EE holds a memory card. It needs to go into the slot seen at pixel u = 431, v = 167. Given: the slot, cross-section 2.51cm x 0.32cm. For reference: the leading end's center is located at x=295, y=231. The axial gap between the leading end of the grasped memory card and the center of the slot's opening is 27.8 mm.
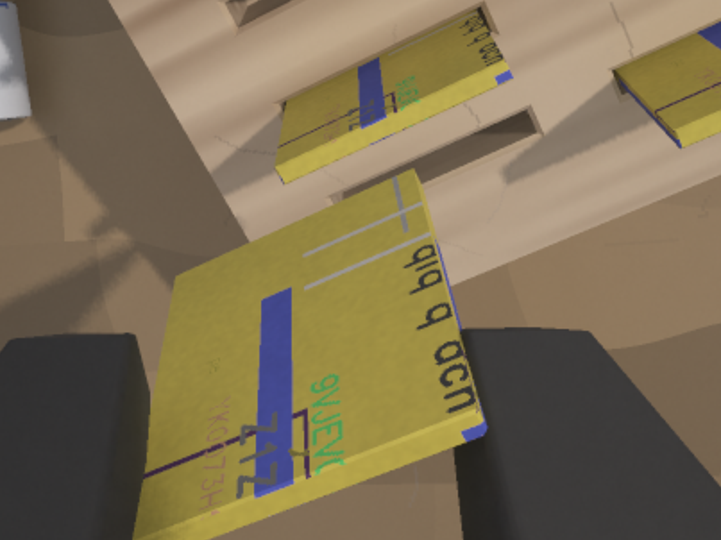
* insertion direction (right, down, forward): [0.07, -0.39, 0.92]
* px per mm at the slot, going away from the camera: 7.9
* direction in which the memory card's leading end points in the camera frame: [0.01, -0.47, 0.88]
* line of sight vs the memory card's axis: 30 degrees
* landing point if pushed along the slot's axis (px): x=307, y=130

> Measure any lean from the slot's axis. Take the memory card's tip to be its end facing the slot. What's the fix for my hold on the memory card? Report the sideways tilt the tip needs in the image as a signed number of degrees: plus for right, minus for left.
3°

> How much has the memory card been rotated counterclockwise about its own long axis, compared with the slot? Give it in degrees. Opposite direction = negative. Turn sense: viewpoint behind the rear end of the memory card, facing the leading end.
0

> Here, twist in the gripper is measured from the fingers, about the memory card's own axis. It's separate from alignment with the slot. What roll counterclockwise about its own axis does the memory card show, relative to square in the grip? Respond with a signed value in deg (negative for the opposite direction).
26

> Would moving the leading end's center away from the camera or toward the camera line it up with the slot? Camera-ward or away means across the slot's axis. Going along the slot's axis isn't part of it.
away

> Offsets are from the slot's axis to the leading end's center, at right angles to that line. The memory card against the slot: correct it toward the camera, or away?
away

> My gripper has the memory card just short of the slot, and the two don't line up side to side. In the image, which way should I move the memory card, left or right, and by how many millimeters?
Right, 14 mm

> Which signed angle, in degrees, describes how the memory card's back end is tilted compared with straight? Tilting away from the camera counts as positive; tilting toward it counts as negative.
+5°

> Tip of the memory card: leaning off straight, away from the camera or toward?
Toward
